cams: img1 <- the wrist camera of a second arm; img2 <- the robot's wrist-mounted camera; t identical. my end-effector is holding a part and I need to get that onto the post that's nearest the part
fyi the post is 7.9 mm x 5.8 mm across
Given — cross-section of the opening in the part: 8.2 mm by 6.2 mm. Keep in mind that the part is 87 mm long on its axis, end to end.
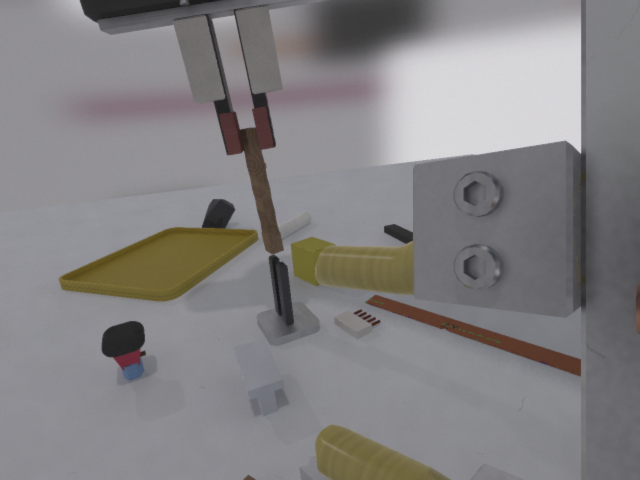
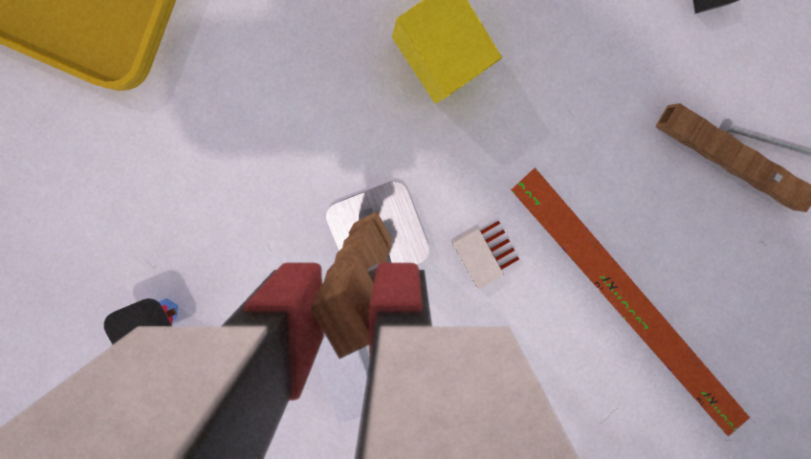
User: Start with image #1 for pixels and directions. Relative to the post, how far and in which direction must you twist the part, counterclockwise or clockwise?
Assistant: Twist it 6° clockwise.
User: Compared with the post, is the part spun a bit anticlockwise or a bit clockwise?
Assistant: anticlockwise
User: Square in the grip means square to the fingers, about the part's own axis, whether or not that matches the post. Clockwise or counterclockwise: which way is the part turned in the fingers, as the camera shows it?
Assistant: counterclockwise
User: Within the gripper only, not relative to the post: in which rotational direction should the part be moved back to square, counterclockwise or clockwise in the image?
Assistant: Clockwise
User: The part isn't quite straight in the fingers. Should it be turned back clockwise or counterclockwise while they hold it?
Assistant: It should be turned back clockwise, 27 degrees.
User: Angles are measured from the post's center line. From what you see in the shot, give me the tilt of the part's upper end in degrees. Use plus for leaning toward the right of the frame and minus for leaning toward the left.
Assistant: -5°
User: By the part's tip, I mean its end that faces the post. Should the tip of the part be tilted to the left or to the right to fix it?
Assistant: The tip should be tilted to the left.
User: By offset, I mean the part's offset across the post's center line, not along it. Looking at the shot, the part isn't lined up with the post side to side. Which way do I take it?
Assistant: Left
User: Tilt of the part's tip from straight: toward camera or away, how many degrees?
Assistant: Away, 2°
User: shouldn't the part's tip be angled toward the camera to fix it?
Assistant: yes
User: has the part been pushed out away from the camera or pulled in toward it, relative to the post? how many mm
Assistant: pushed out away from the camera, 2 mm
